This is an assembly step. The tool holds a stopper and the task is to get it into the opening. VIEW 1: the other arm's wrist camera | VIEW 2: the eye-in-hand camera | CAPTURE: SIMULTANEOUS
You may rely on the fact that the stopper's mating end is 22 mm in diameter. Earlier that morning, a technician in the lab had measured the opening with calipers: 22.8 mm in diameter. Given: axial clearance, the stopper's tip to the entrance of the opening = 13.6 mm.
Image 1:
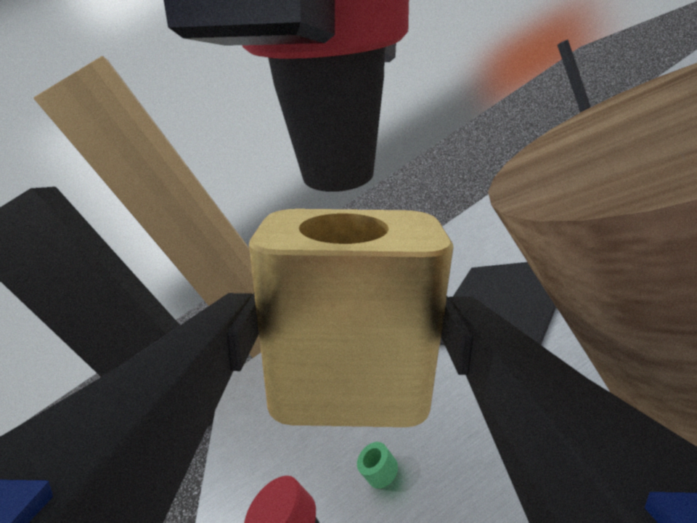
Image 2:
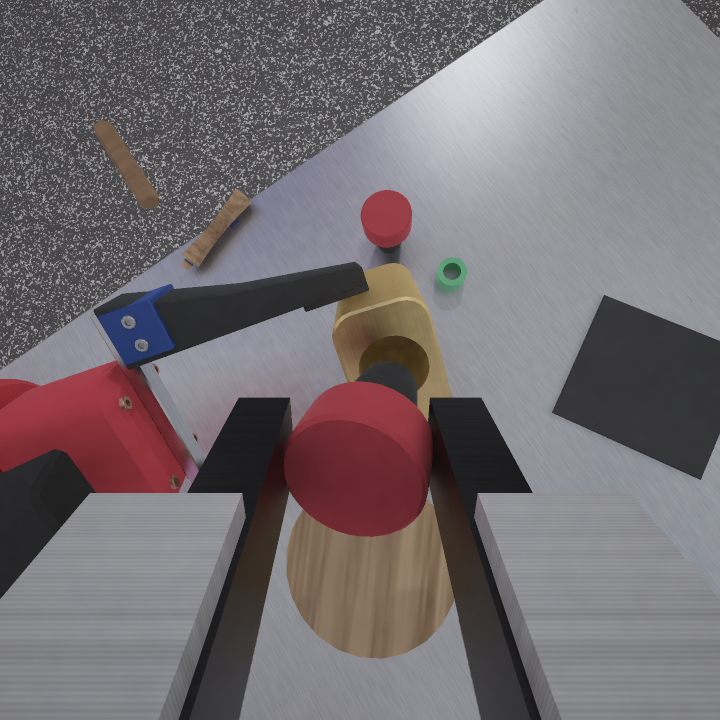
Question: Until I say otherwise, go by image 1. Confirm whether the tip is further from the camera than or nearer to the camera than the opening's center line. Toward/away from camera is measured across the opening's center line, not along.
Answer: Nearer

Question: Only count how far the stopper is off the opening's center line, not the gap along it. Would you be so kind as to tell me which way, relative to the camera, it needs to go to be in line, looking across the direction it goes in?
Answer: Away from the camera

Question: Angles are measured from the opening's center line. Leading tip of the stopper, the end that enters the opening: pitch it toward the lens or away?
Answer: Toward the lens

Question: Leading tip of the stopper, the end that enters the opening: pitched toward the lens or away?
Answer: Away

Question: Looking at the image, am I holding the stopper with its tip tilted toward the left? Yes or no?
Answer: No

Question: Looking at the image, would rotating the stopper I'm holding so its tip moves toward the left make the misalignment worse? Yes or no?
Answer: No
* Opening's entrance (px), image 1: (343,226)
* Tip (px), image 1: (338,174)
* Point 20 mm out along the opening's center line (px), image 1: (344,145)
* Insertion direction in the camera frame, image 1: [-0.01, 0.91, 0.42]
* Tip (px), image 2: (388,386)
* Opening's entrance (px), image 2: (393,368)
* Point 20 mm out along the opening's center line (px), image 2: (399,399)
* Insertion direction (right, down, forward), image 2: [0.00, -0.41, 0.91]
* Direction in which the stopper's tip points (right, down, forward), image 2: [0.24, -0.39, 0.89]
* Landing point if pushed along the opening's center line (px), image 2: (386,366)
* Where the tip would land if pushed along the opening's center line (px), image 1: (338,229)

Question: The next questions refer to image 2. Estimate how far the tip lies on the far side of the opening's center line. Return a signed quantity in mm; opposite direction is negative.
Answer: -1.0

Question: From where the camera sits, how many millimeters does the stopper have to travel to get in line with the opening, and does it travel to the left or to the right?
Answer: 2.4 mm, to the right

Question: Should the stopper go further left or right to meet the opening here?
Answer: right
